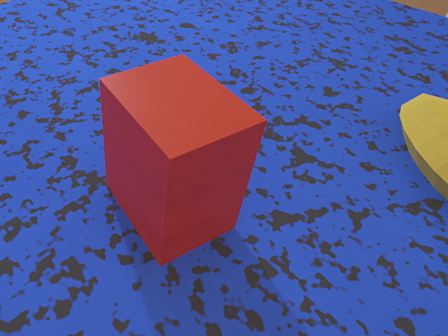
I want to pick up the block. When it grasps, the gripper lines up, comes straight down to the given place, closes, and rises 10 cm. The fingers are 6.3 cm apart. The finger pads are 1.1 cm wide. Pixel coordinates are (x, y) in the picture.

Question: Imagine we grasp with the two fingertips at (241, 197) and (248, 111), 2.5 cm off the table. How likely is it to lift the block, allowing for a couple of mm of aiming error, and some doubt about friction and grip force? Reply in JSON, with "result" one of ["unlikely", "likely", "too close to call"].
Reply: {"result": "unlikely"}
